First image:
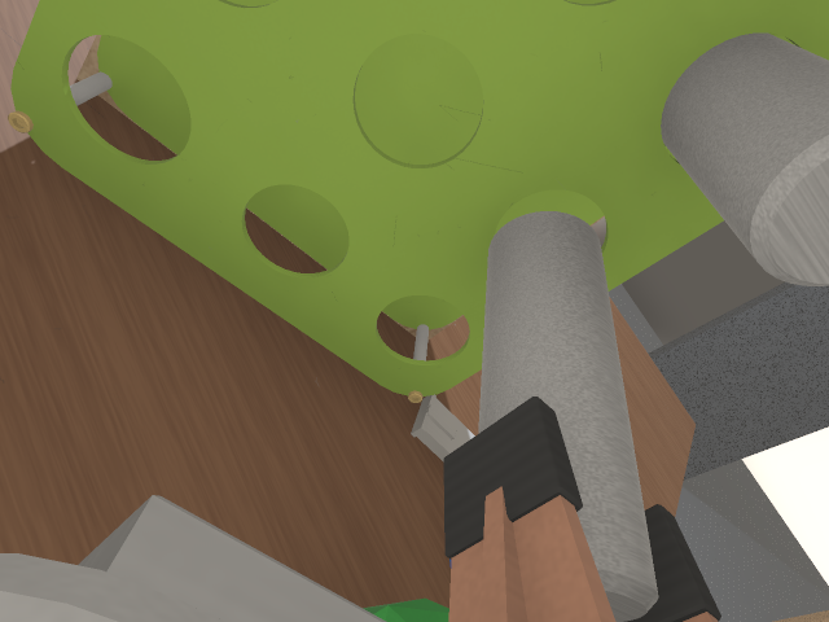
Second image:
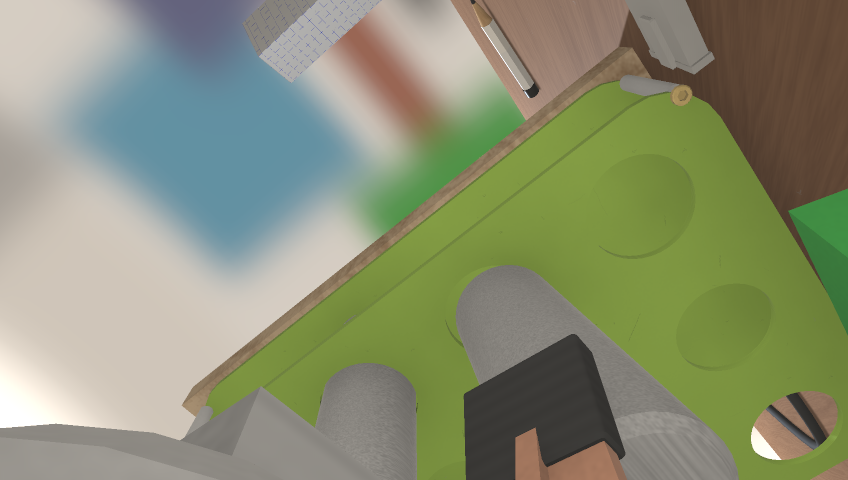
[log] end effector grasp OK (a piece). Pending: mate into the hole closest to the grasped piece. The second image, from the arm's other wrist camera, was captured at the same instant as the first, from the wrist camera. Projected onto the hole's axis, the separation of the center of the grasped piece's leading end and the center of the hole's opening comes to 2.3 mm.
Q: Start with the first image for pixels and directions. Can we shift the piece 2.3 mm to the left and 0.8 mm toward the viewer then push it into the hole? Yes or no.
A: No. That move goes the wrong way. Tilt the piece's rear end 5.8° to the right and 8.2° toward the viewer, pivoting on its tip. Shift the piece 2.3 mm to the right and 0.8 mm toward the viewer. Then push it straight in.
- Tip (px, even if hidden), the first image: [543, 250]
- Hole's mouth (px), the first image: [549, 241]
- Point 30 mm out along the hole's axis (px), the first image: [566, 311]
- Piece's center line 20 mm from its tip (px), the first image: [545, 305]
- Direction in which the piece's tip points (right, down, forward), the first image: [0.12, -0.75, 0.65]
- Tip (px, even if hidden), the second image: [504, 312]
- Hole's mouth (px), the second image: [496, 312]
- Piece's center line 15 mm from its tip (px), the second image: [518, 331]
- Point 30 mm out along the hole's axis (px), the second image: [514, 372]
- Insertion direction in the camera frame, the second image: [-0.04, -0.36, 0.93]
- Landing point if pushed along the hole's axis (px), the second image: [503, 308]
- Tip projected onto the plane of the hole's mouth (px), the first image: [542, 245]
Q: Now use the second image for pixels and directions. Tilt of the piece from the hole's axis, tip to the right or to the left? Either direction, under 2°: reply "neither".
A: Left
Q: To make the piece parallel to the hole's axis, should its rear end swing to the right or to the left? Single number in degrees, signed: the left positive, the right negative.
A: 6.6
